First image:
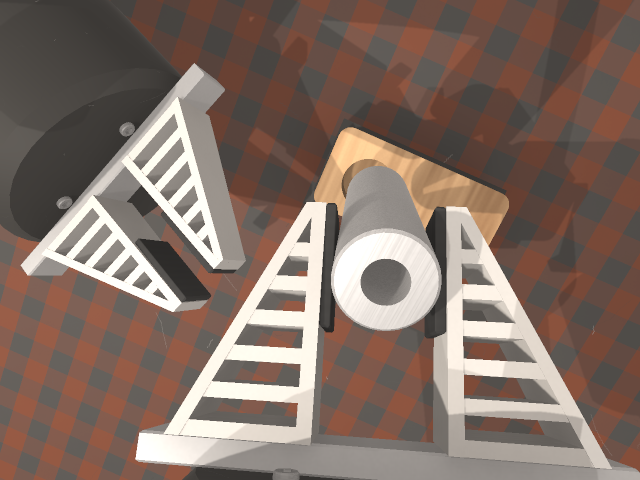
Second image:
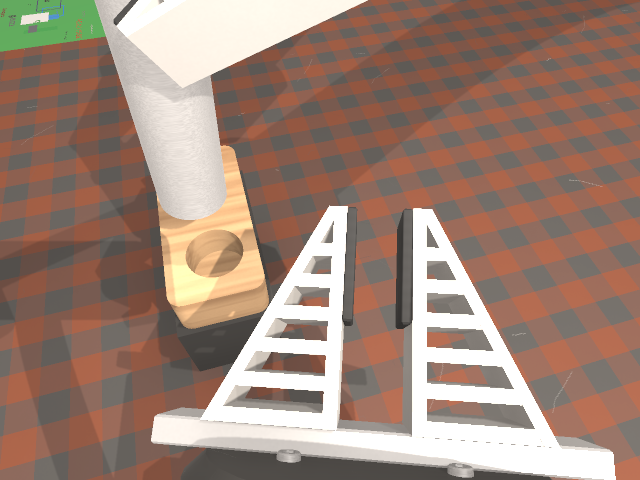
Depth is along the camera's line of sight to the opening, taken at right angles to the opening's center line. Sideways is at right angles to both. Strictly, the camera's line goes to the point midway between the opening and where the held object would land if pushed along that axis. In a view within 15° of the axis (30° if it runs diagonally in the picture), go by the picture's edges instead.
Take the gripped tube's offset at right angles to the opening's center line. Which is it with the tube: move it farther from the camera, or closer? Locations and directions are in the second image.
Move it closer to the camera, 3.4 mm.
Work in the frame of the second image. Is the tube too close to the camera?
No.
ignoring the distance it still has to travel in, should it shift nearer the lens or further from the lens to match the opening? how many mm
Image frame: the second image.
nearer the lens, 3.4 mm
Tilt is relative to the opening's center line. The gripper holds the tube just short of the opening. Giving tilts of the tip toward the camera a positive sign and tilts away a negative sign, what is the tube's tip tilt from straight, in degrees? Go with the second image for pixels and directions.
+2°
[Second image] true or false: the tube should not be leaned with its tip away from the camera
false
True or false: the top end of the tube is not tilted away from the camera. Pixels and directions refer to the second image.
False
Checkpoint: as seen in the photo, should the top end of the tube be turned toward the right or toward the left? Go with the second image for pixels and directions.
left
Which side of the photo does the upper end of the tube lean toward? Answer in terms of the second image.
The right.
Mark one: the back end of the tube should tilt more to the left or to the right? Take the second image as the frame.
left
